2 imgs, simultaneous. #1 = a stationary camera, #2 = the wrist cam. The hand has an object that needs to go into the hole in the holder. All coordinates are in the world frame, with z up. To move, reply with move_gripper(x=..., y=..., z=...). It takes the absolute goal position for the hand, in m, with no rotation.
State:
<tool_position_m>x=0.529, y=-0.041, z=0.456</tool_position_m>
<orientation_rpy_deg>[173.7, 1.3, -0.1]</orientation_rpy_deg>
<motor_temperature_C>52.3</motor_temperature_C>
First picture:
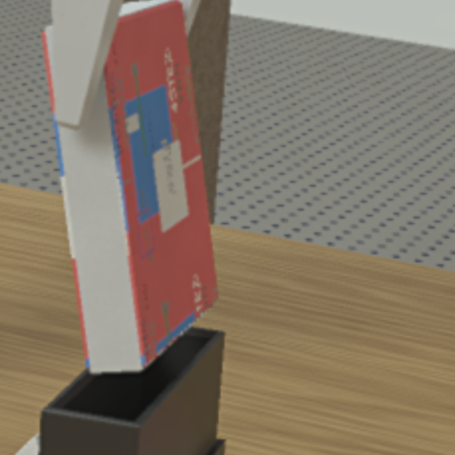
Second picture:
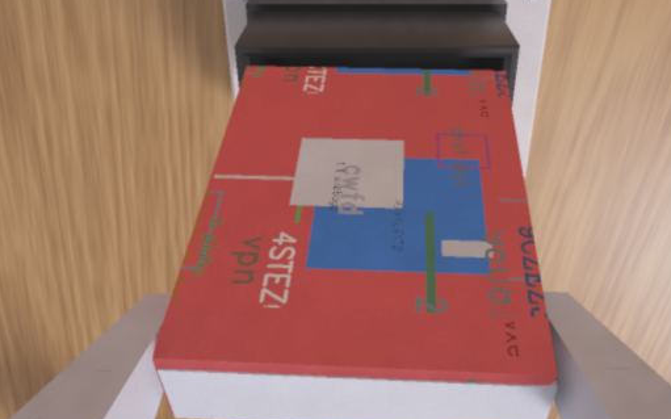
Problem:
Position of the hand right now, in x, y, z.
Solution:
x=0.529, y=-0.041, z=0.456

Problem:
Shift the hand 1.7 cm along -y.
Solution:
move_gripper(x=0.529, y=-0.058, z=0.456)

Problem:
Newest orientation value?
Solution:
[173.7, 1.3, -0.1]
